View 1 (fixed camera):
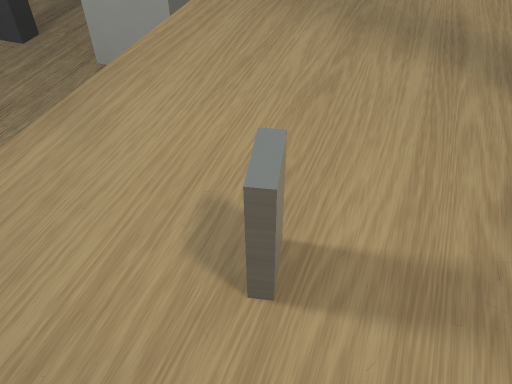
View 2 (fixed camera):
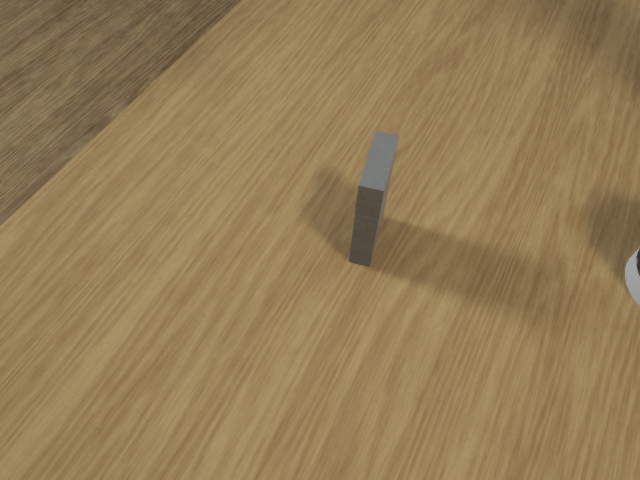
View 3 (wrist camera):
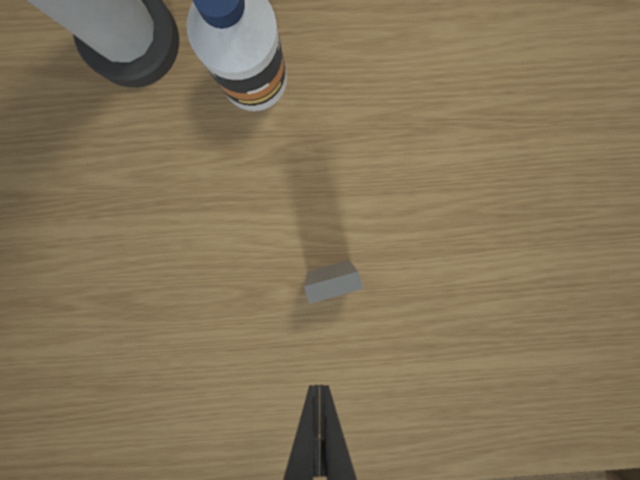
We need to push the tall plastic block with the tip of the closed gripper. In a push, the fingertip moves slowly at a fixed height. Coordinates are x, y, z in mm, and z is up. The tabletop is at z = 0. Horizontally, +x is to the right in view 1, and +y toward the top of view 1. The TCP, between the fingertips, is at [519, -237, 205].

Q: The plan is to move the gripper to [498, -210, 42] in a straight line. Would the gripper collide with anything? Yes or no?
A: No
